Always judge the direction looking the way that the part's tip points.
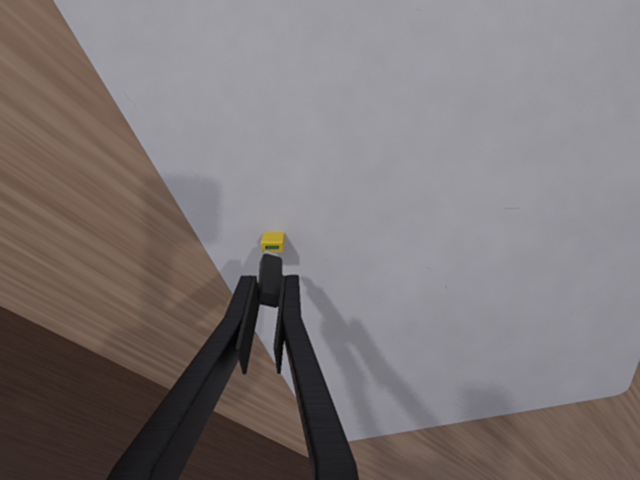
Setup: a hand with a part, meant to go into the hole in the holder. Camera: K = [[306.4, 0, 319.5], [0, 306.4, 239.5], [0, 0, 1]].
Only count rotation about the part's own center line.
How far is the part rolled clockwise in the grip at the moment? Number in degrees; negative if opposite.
24
